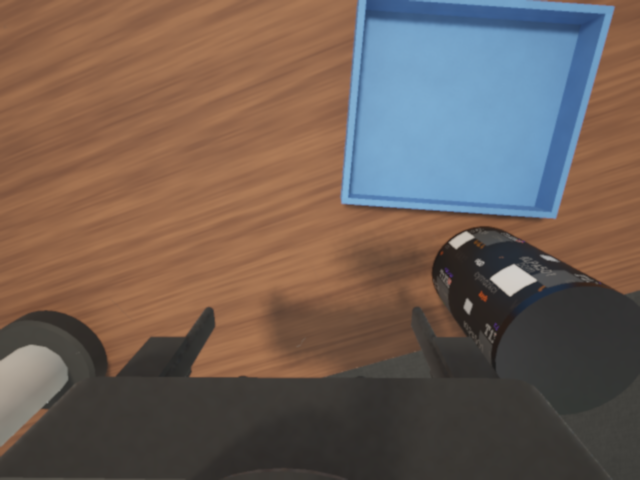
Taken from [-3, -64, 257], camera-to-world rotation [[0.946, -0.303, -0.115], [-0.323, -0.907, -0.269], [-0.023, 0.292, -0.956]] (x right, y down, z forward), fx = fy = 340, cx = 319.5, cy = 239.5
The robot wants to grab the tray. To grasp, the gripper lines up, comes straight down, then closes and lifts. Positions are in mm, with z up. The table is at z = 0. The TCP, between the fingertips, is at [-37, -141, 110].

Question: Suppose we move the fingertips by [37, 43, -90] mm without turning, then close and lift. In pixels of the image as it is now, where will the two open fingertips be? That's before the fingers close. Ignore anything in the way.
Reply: [279, 183] and [417, 182]

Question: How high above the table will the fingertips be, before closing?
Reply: 20 mm

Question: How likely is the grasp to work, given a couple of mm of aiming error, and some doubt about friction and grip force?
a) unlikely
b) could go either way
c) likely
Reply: b

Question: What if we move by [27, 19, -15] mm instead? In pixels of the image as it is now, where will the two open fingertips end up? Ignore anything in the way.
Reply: [259, 255] and [447, 254]

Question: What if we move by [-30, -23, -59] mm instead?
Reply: [216, 313] and [356, 313]

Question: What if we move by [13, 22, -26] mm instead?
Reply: [236, 250] and [413, 249]

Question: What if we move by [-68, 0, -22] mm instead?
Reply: [120, 329] and [284, 329]

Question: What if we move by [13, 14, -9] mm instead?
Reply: [232, 276] and [424, 276]

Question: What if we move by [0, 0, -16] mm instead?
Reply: [224, 301] and [404, 301]

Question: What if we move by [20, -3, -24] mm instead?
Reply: [265, 288] and [438, 287]
